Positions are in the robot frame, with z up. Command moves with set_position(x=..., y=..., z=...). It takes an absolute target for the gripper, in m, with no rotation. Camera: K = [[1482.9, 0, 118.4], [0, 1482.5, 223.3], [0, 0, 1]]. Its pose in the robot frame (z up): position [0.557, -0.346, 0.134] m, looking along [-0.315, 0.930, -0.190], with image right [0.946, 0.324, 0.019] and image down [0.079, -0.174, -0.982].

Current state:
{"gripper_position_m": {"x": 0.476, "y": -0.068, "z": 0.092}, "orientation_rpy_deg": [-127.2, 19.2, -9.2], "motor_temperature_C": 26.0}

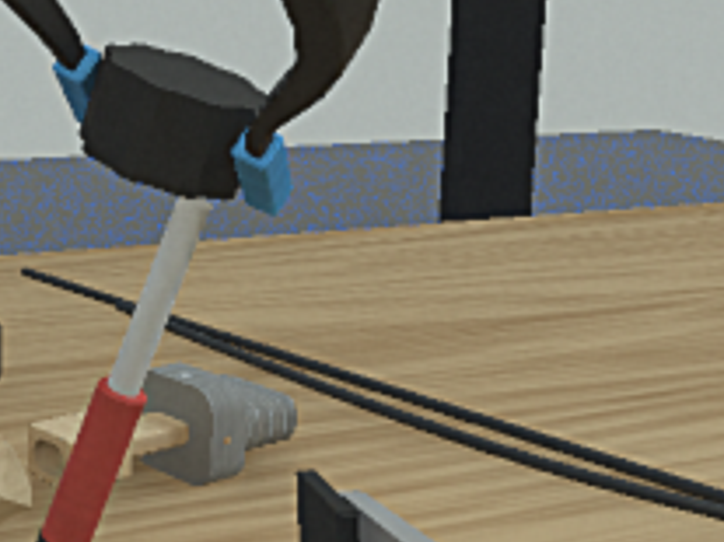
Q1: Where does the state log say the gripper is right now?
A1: {"x": 0.476, "y": -0.068, "z": 0.092}

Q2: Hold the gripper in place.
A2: set_position(x=0.476, y=-0.068, z=0.092)
